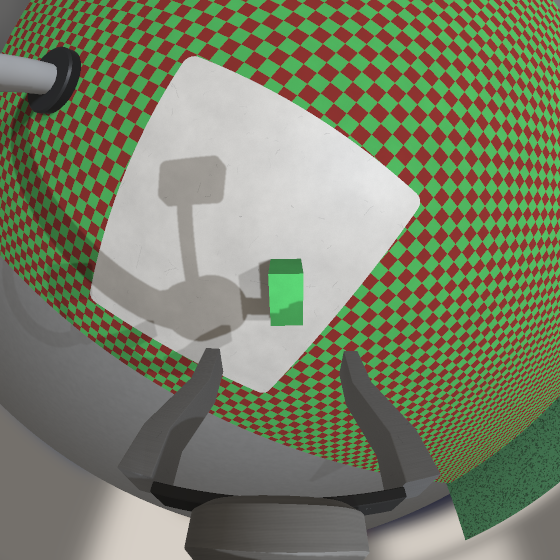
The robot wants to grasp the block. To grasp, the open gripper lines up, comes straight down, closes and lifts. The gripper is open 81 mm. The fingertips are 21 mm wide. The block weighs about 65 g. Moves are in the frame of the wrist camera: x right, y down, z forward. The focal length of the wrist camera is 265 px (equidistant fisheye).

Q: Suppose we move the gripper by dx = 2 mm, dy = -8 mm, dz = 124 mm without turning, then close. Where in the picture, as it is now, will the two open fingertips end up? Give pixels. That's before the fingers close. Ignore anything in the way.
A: [246, 321] and [318, 322]

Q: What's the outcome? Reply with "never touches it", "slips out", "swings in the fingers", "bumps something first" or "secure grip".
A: never touches it
